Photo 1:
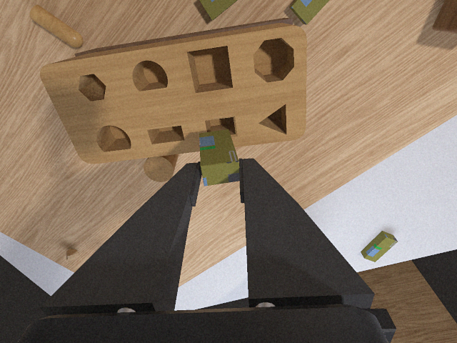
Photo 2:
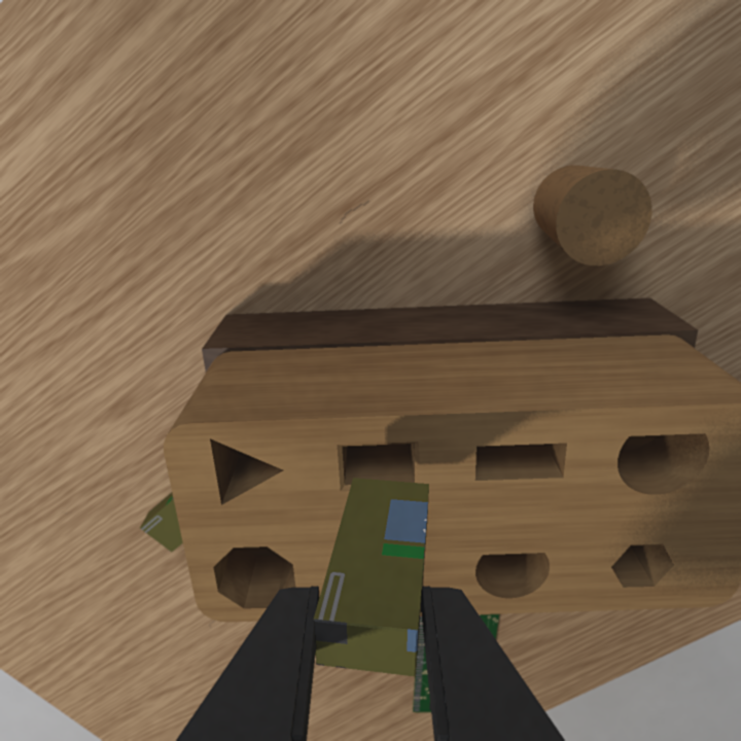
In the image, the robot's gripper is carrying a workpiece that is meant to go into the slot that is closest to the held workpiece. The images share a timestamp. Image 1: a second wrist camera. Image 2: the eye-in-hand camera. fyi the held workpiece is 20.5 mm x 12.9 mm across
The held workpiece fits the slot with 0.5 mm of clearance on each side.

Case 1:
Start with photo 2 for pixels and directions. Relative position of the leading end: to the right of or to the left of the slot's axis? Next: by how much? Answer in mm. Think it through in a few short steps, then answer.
Leading end at [390, 499], slot at [378, 467]
Gap along the axis ≈ 17.8 mm
Pushed straight in, it lands at [388, 463]
Its miss has a component of 10.0 px to the right
Scale that way ≈ 3.33 px/mm
Offset = 10.0 / 3.33 = 3.0 mm
So: 3.0 mm right
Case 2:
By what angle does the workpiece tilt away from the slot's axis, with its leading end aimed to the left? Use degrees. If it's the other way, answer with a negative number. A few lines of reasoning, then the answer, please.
Leading end at [390, 499]
30 mm back along its center line: [376, 581]
If it were straight, that would be at [394, 580]
The difference has a component of 18.1 px to the left
At about 4.42 px/mm, that's 18.1 / 4.42 = 4.1 mm
Its tail end leans asin(4.1 / 30) = 8° that way, so its leading end points to the right
So: -8
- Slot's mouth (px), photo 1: [220, 128]
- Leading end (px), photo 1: [215, 139]
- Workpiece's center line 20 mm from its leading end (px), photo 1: [217, 151]
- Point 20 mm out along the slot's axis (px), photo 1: [218, 139]
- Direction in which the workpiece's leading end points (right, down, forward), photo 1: [-0.11, -0.49, 0.87]
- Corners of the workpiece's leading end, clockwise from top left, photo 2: [353, 477], [429, 483], [427, 521], [353, 515]
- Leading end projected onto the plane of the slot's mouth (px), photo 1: [216, 130]
